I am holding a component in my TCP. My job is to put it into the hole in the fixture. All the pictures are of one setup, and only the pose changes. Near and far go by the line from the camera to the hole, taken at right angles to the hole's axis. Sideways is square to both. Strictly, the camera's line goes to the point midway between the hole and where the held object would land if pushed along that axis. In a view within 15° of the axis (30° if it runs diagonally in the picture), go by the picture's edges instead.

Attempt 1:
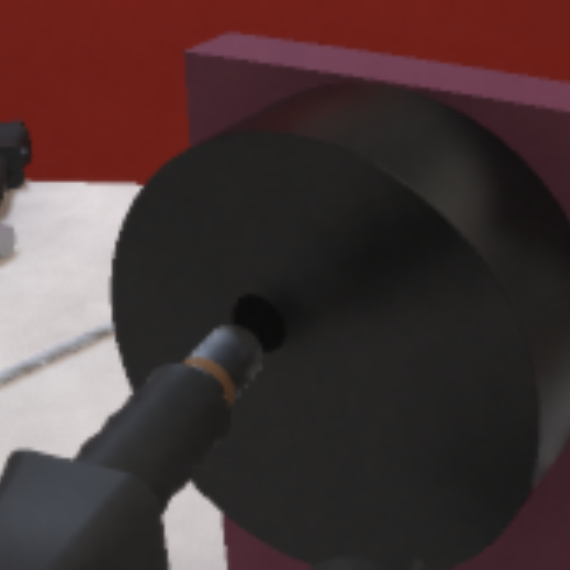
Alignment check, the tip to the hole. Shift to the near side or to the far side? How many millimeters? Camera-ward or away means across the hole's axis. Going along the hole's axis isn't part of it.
1.1 mm to the near side
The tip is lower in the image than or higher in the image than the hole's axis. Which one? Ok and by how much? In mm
1.4 mm lower
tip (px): (237, 350)
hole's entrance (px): (258, 324)
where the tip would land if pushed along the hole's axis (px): (259, 333)
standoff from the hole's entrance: 7.4 mm

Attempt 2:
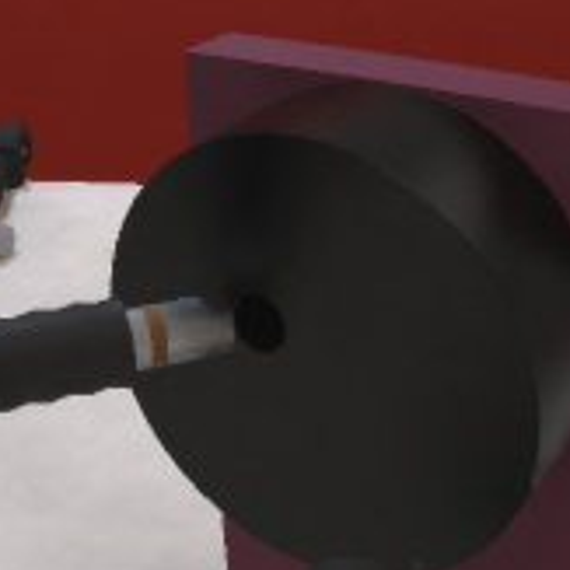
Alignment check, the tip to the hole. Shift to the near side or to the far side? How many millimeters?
2.7 mm to the near side
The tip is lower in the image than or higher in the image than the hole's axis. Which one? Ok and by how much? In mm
4.0 mm higher
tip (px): (224, 323)
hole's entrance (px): (258, 324)
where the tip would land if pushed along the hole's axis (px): (237, 313)
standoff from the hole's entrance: 4.3 mm

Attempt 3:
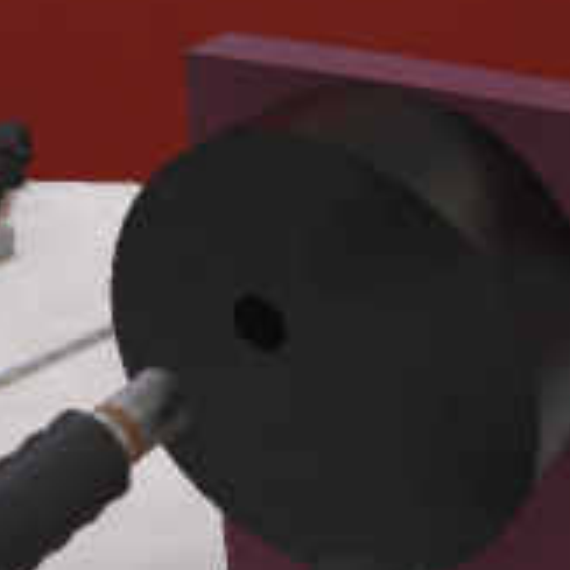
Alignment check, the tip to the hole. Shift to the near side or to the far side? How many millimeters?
0.0 mm
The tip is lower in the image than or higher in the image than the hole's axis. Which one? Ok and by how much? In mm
0.0 mm
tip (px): (165, 396)
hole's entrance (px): (258, 324)
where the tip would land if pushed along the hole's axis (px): (258, 324)
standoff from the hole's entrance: 28.8 mm

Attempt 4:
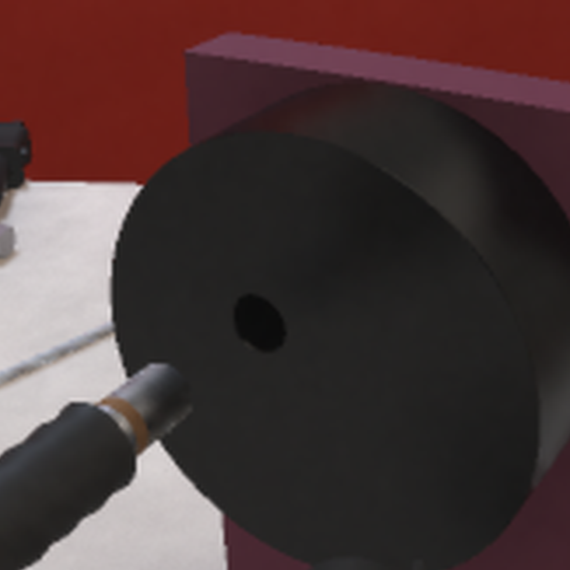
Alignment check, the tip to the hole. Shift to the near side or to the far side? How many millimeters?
4.4 mm to the near side
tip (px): (168, 390)
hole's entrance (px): (258, 324)
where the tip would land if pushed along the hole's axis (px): (243, 332)
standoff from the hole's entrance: 23.5 mm

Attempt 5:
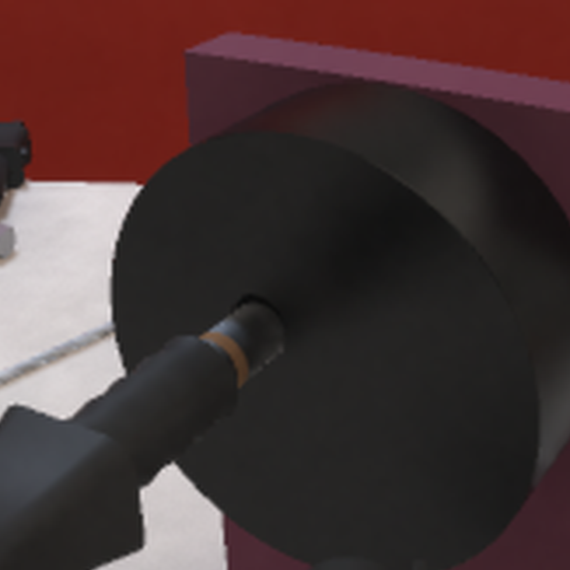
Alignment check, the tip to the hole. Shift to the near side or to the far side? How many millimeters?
1.3 mm to the far side
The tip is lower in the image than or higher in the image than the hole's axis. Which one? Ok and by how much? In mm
1.1 mm lower
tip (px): (261, 329)
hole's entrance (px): (258, 324)
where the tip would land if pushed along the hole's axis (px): (265, 326)
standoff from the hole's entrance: 1.4 mm

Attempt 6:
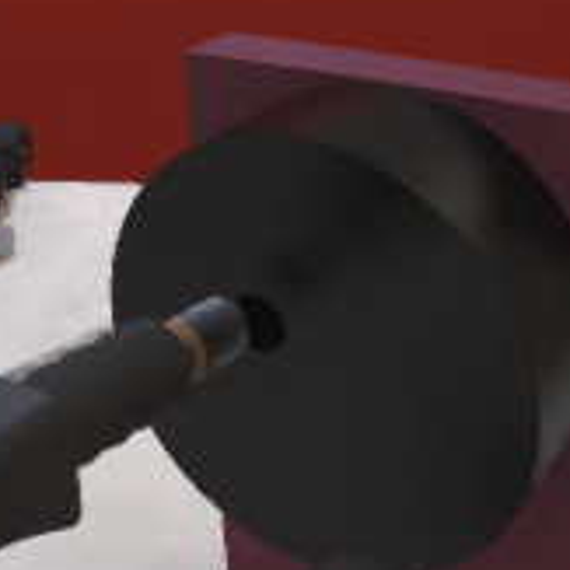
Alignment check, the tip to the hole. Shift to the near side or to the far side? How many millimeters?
3.6 mm to the far side
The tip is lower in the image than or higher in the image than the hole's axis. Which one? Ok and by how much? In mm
3.3 mm higher
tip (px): (224, 326)
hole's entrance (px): (258, 324)
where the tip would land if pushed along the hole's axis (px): (258, 301)
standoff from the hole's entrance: 11.0 mm
